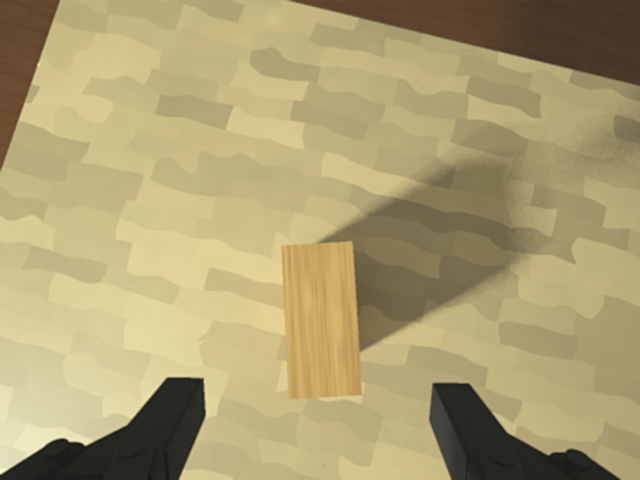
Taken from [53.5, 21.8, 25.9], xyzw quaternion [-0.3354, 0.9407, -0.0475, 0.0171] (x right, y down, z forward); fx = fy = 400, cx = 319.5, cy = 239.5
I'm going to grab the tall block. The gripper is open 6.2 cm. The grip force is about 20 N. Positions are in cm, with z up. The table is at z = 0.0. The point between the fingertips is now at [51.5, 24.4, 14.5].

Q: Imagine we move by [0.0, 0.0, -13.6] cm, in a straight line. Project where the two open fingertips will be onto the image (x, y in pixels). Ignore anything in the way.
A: [268, 332] and [369, 334]

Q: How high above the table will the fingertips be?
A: 0.8 cm

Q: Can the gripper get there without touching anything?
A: No

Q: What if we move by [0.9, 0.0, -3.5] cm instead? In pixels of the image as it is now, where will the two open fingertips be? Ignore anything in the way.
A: [213, 352] and [384, 356]

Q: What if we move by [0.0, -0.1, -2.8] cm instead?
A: [230, 370] and [410, 374]

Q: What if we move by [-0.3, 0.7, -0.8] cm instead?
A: [206, 414] and [417, 418]

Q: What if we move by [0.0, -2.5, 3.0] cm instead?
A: [241, 341] and [543, 347]
